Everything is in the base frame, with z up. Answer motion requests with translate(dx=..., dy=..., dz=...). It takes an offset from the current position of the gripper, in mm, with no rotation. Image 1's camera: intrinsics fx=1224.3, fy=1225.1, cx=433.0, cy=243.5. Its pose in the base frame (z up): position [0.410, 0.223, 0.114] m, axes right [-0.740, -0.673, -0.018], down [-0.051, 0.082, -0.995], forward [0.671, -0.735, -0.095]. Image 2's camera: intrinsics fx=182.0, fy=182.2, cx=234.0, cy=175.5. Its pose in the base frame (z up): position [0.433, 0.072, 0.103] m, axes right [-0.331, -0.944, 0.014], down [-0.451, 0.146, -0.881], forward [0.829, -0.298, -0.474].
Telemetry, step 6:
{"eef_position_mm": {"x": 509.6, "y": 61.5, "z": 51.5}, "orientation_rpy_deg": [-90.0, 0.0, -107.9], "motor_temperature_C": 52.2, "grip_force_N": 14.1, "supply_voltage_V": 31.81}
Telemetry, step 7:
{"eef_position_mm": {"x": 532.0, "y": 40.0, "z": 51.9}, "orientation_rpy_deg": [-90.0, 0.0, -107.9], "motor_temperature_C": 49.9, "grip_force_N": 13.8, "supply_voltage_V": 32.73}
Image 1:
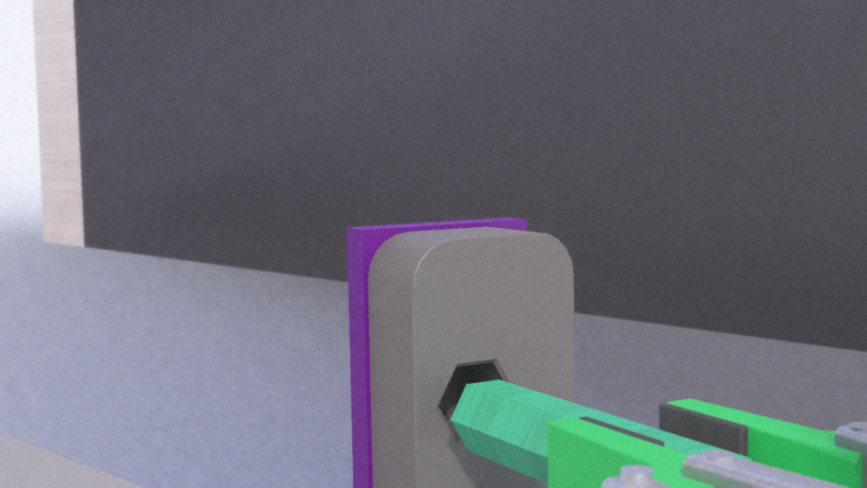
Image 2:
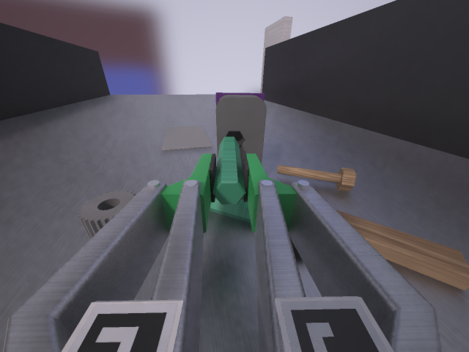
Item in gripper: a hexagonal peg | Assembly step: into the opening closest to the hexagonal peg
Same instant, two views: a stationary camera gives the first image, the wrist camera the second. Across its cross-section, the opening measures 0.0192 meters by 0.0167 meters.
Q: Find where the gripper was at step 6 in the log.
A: {"x": 509.6, "y": 61.5, "z": 51.5}

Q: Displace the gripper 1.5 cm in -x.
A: translate(dx=-15.0, dy=0.0, dz=0.0)

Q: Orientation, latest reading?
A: [-90.0, 0.0, -107.9]
